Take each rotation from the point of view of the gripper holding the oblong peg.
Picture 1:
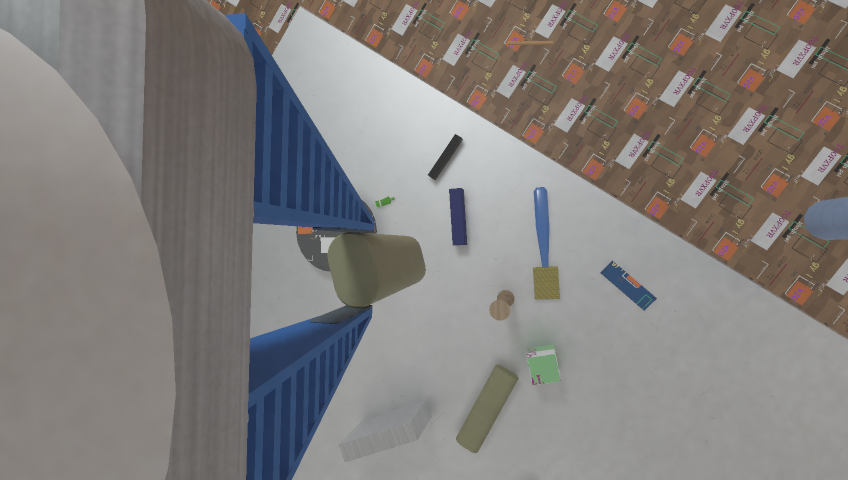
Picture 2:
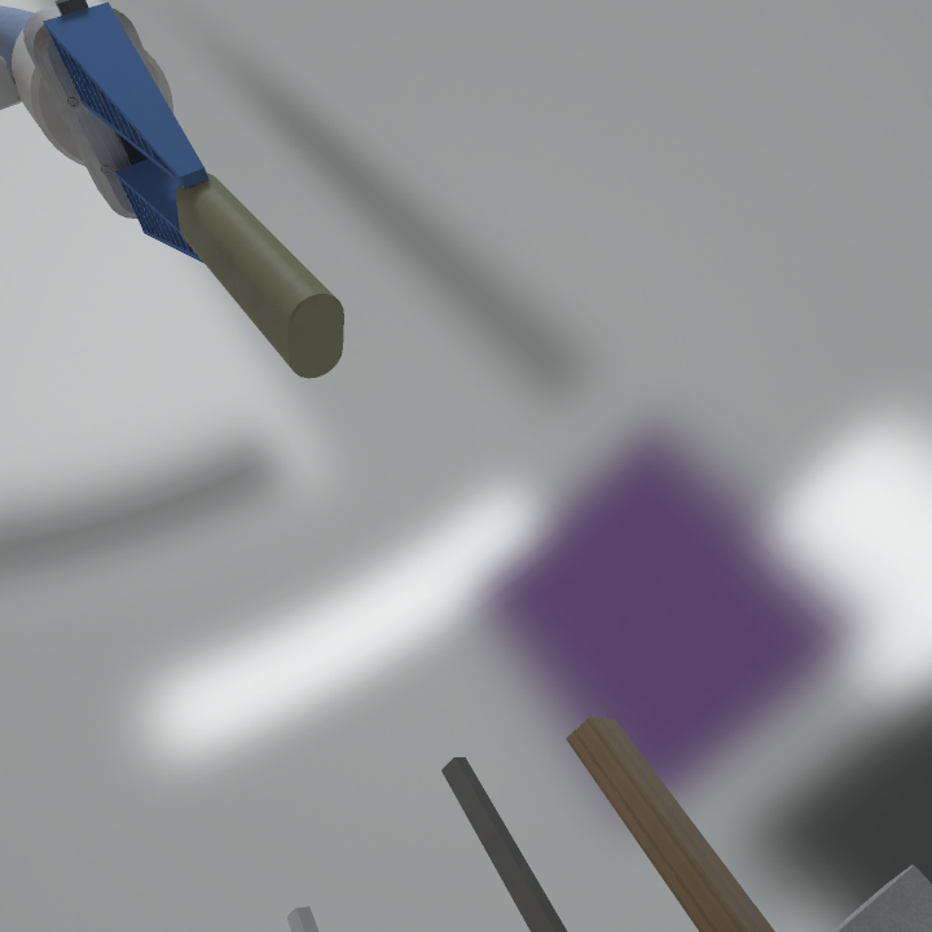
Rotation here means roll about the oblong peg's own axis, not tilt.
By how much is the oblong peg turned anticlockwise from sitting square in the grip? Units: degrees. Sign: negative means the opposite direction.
+16
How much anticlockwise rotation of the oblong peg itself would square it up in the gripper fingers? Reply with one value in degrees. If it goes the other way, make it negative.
-16
